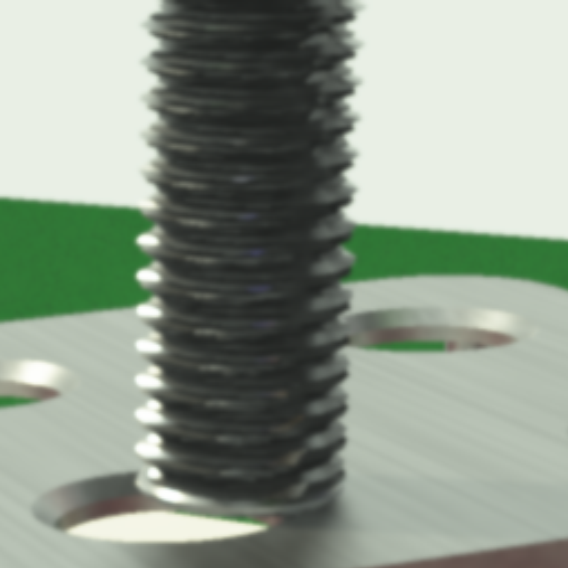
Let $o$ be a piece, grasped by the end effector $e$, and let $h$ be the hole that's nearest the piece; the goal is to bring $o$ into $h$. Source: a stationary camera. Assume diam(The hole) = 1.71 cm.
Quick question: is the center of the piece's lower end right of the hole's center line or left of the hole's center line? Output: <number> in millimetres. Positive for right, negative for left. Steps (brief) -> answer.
Lower end at (240, 490), hole at (168, 503)
Gap along the axis ≈ 0.4 mm
Pushed straight in, it lands at (240, 496)
Its miss has a component of 72.5 px right
Scale that way ≈ 13.48 px/mm
Offset = 72.5 / 13.48 = 5.4 mm
=> 5.4

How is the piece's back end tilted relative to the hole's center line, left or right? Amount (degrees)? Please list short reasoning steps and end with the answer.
Lower end at (240, 490)
30 mm back along its center line: (251, 79)
If it were straight, that would be at (235, 78)
The difference has a component of 15.5 px right
At about 14.19 px/mm, that's 15.5 / 14.19 = 1.1 mm
Its back end leans asin(1.1 / 30) = 2° that way, so its lower end points left
=> 2 degrees right

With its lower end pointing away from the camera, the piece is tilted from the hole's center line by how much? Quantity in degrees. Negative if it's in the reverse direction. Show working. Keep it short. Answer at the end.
If it were straight, the piece would be seen about 75° from end-on
It's seen about 74° from end-on
Its back end leans 75 - 74 = 1° towards the camera, so its lower end points away from the camera
=> 1

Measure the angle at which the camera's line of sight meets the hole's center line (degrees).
75

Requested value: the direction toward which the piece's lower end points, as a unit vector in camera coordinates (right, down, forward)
[0.01, 0.93, 0.38]
